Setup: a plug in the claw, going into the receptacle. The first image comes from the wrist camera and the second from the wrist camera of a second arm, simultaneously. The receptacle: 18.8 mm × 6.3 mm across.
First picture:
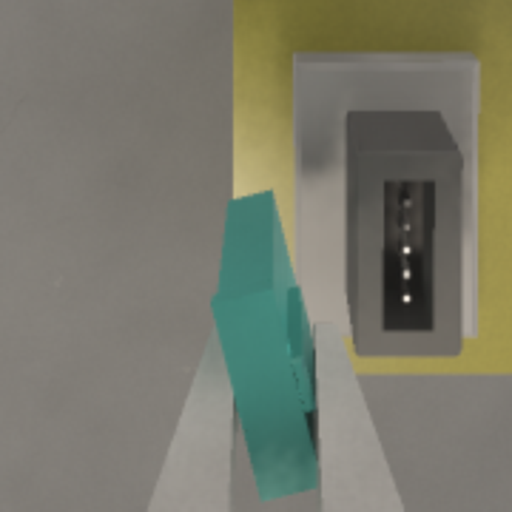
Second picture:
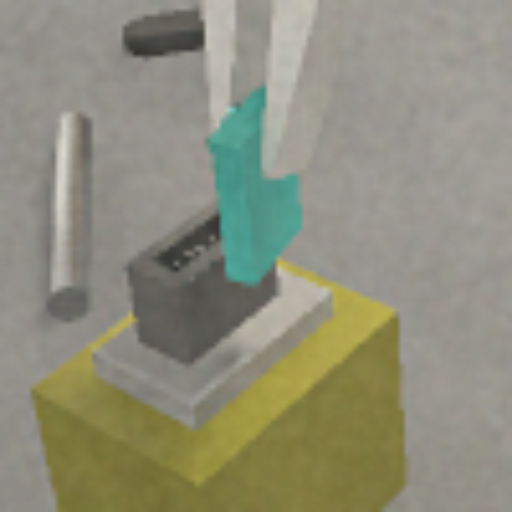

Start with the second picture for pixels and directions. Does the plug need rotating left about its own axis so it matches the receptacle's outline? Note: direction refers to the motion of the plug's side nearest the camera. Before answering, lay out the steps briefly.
Across its tip, its midline runs from (252, 250) to (280, 256)
Matched to the receptacle, that would run from (254, 248) to (278, 258)
So it's rolled about 14° right
=> Yes
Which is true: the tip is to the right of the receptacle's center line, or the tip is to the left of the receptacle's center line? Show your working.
Tip at (266, 253), receptacle at (199, 240)
Gap along the axis ≈ 4.5 mm
Pushed straight in, it lands at (268, 274)
Its miss has a component of 64.0 px right
Scale that way ≈ 5.63 px/mm
Offset = 64.0 / 5.63 = 11.4 mm
=> Right
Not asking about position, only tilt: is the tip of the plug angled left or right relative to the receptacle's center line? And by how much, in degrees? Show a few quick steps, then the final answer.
Tip at (266, 253)
20 mm back along its center line: (255, 156)
If it were straight, that would be at (255, 156)
The difference has a component of 0.1 px right
At about 6.02 px/mm, that's 0.1 / 6.02 = 0.0 mm
Its rear end leans asin(0.0 / 20) = 0° that way
=> 0°
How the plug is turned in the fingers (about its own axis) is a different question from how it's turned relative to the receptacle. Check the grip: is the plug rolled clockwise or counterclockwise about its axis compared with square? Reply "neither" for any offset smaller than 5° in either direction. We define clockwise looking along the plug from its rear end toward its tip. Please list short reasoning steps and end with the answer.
Across its tip, its midline runs from (252, 250) to (280, 256)
Square in the fingers, that would run from (254, 248) to (278, 258)
So it's rolled about 14° counterclockwise
=> Counterclockwise
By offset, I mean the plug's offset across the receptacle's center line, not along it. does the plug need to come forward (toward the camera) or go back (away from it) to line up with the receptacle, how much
back, 13.0 mm
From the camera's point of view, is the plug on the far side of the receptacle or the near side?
The near side
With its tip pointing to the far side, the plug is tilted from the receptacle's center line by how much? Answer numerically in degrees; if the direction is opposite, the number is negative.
0
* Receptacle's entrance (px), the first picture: (408, 255)
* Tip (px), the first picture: (268, 266)
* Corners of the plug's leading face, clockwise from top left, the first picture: (227, 199), (272, 188), (309, 333), (264, 344)
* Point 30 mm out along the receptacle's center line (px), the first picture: (446, 386)
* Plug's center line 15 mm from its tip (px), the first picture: (267, 327)
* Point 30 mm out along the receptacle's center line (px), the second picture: (179, 98)
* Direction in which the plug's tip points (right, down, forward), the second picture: [0.06, 0.86, 0.51]
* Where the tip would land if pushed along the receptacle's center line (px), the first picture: (268, 250)
